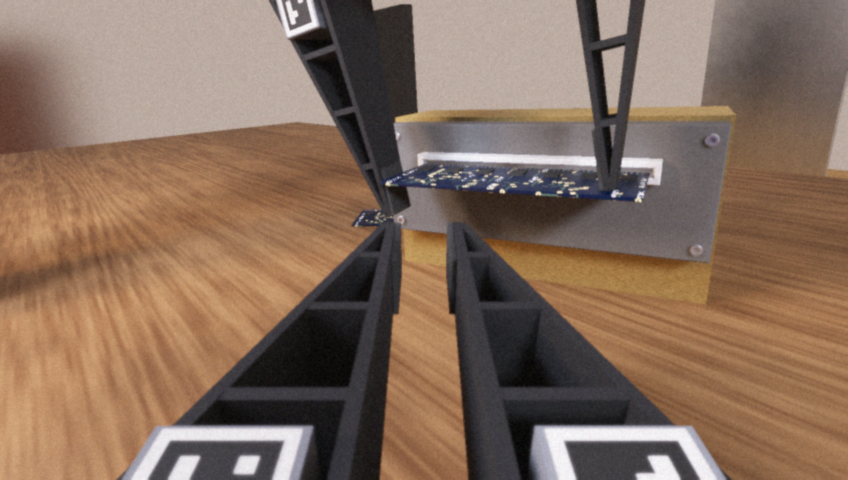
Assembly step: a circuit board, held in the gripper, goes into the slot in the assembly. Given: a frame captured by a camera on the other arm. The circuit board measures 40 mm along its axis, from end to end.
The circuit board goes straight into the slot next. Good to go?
Yes. It's lined up and straight, so guide it straight in.
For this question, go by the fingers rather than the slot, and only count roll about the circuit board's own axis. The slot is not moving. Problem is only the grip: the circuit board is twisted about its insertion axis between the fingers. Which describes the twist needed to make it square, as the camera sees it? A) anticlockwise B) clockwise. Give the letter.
A
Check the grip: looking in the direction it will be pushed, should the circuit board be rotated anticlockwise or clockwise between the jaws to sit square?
It should be rotated anticlockwise between the jaws.
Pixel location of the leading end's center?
[525, 169]
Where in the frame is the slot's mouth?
[525, 168]
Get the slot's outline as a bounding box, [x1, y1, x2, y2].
[423, 160, 651, 178]
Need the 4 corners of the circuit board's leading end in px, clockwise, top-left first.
[428, 163], [642, 172], [642, 176], [429, 167]
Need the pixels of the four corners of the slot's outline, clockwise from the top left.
[423, 160], [651, 168], [650, 178], [423, 168]
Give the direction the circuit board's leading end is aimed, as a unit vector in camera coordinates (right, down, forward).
[0.45, -0.32, 0.83]
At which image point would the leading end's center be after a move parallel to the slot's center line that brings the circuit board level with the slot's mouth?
[525, 169]
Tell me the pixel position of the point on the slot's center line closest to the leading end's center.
[525, 168]
